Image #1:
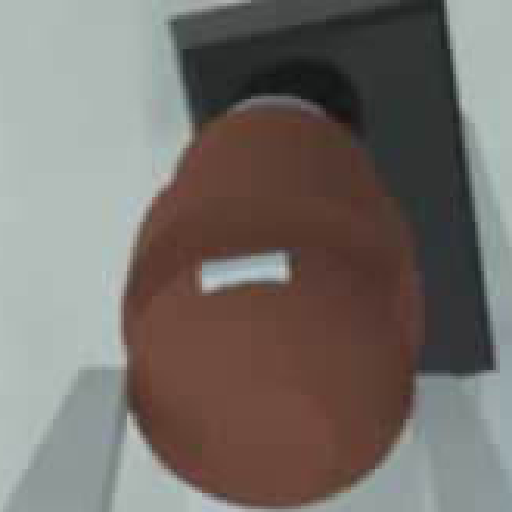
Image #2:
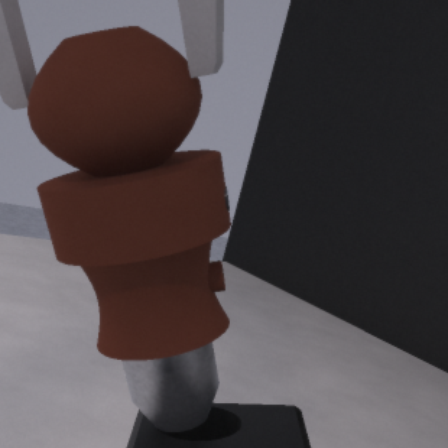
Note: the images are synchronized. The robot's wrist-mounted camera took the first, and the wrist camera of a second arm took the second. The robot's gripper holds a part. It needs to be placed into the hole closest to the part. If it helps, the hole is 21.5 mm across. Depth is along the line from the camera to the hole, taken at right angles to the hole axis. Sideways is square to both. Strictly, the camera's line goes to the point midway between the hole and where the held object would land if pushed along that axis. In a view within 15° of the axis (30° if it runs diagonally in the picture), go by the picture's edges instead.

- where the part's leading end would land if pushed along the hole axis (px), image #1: x=275, y=135
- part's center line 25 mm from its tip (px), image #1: x=274, y=207
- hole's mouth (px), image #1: x=298, y=122
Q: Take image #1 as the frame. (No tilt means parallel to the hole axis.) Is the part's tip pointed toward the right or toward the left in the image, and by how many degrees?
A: Toward the right, 11.5°
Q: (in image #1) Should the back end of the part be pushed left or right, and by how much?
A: Right, 11.5°
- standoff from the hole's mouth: 1.5 mm
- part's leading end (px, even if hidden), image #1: x=276, y=137
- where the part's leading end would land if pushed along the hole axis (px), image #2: x=181, y=423
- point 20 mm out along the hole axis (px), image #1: x=321, y=158
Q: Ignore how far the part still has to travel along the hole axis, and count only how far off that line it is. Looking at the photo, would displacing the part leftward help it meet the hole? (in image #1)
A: No
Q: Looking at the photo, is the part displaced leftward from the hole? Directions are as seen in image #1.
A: Yes
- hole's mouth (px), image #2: x=198, y=422
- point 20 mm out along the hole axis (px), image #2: x=199, y=343
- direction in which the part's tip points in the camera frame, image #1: [0.01, -0.46, 0.89]
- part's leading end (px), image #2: x=181, y=418
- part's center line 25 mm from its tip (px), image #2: x=161, y=322
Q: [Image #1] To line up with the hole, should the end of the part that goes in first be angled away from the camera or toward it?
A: away
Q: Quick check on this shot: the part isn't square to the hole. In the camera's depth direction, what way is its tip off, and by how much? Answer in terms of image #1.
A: Toward the camera, 2.0°
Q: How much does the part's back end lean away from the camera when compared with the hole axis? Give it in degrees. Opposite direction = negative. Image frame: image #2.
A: -4.9
